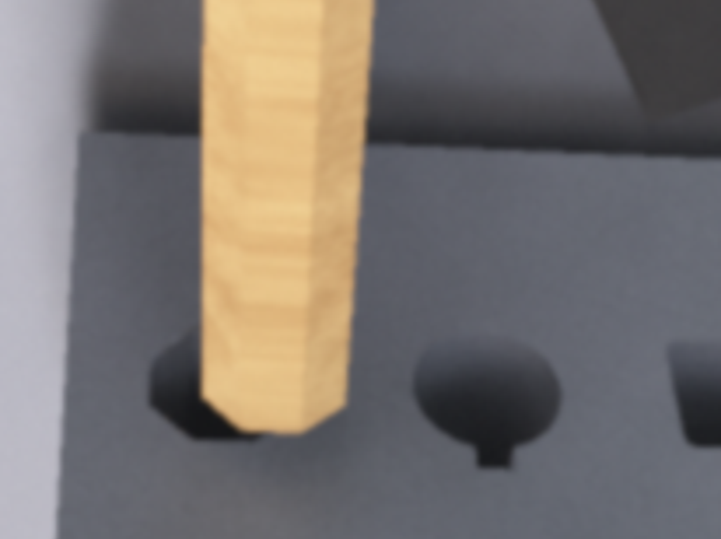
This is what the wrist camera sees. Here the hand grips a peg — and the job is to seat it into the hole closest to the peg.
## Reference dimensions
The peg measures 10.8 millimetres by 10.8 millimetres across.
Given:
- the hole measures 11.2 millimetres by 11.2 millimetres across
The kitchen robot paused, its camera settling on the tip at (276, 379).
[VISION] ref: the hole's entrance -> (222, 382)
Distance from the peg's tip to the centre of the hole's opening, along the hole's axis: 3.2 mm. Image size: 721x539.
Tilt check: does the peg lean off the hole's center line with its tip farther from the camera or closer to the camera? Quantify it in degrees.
Closer, 5 degrees
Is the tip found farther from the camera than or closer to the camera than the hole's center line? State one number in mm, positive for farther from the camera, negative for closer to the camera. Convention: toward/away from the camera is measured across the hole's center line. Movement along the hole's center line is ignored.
-1.7
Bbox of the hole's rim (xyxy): [150, 327, 294, 439]
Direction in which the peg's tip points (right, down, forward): [-0.09, 0.74, 0.67]
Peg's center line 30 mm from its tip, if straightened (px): (312, 95)
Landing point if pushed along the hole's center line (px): (272, 404)
